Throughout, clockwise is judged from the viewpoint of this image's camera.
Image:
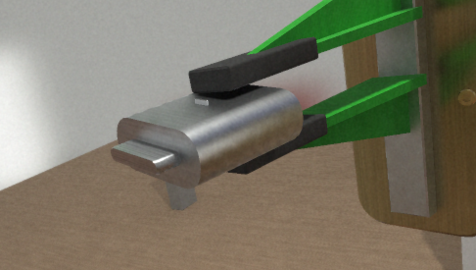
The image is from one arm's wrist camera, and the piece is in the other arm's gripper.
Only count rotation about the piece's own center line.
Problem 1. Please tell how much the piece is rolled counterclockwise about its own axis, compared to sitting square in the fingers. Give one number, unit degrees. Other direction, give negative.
-9
